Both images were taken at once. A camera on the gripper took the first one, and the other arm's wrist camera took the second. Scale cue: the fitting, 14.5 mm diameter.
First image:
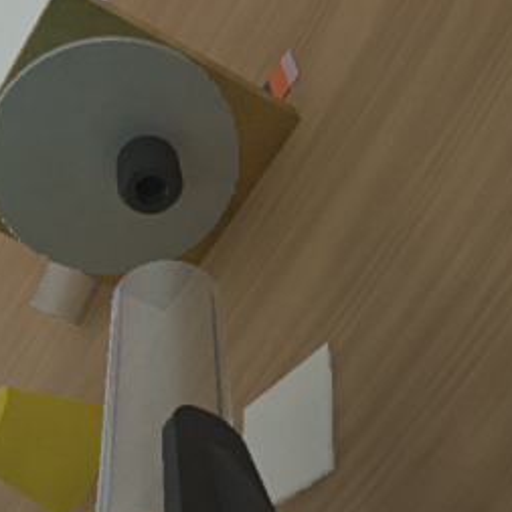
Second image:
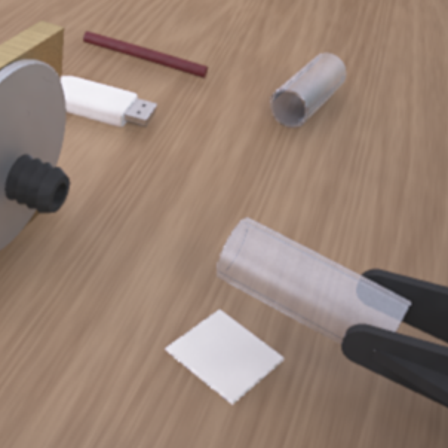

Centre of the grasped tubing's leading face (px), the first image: (167, 302)
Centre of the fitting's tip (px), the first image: (151, 191)
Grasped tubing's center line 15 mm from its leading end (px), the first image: (167, 367)
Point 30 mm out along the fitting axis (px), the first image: (160, 263)
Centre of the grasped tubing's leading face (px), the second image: (232, 247)
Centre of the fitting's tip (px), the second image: (59, 194)
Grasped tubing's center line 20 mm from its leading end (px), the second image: (298, 282)
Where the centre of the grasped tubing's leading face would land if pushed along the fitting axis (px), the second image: (68, 178)
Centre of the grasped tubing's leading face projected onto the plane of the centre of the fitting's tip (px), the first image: (149, 169)

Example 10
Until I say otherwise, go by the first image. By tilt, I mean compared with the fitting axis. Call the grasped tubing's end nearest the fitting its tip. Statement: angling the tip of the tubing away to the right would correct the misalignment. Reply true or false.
false

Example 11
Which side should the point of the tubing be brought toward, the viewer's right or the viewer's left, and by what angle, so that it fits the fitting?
The viewer's left, 4°

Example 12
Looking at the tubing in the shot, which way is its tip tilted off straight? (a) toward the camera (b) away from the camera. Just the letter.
a

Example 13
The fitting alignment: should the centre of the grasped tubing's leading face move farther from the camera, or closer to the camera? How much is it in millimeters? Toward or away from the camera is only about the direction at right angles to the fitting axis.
5.3 mm farther

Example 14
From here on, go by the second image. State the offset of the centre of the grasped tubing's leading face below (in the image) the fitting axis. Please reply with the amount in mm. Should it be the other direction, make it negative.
-5.1

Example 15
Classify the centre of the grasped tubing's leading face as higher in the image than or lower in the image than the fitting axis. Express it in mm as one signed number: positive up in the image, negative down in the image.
5.1

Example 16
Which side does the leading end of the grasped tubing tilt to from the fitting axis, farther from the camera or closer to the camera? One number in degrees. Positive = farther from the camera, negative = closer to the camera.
5
